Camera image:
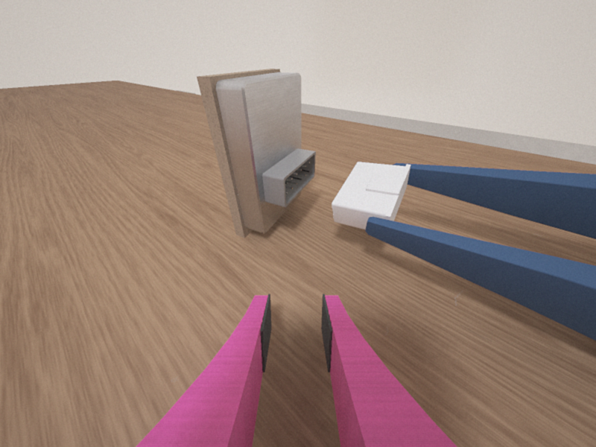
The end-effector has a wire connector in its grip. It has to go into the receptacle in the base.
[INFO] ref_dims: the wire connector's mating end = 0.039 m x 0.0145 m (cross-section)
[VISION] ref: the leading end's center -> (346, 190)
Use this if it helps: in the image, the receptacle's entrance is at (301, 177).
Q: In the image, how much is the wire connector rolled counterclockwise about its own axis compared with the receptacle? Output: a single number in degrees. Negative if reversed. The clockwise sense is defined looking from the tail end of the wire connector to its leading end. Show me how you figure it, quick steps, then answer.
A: Across its leading end, its midline runs from (345, 180) to (347, 200)
Matched to the receptacle, that would run from (346, 178) to (346, 201)
So it's rolled about 13° counterclockwise
=> +13
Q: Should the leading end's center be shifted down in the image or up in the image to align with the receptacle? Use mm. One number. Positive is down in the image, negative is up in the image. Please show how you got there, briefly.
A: Leading end at (346, 190), receptacle at (301, 177)
Gap along the axis ≈ 25.8 mm
Pushed straight in, it lands at (305, 181)
Its miss has a component of 3.5 px down in the image
Scale that way ≈ 1.7 px/mm
Offset = 3.5 / 1.7 = 2.1 mm
=> -2.1
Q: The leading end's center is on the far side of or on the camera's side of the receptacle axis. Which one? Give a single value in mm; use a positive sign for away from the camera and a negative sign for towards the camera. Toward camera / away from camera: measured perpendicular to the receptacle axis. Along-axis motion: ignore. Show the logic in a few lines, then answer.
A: Leading end at (346, 190), receptacle at (301, 177)
Gap along the axis ≈ 25.8 mm
Pushed straight in, it lands at (305, 181)
Its miss has a component of 4.9 px away from the camera
Scale that way ≈ 0.62 px/mm
Offset = 4.9 / 0.62 = 7.9 mm
=> +7.9
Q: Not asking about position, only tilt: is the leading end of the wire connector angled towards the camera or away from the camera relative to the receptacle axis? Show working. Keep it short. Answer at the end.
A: If it were straight, the wire connector would be seen about 80° from end-on
It's seen about 72° from end-on
Its tail end leans 80 - 72 = 8° towards the camera, so its leading end points away from the camera
=> Away
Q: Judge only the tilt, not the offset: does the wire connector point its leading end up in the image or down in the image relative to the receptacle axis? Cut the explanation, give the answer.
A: Down
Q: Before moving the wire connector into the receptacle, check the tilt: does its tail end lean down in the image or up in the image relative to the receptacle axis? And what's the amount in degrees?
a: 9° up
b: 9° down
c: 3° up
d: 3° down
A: c
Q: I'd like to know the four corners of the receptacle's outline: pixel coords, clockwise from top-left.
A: (284, 180), (315, 153), (314, 175), (286, 204)
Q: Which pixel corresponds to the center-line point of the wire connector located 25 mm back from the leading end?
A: (392, 198)
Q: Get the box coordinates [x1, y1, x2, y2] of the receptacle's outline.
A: [284, 153, 315, 204]
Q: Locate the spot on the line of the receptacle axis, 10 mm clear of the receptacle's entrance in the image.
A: (317, 180)
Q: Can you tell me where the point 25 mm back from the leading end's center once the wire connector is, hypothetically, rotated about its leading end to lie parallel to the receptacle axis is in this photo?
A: (392, 200)
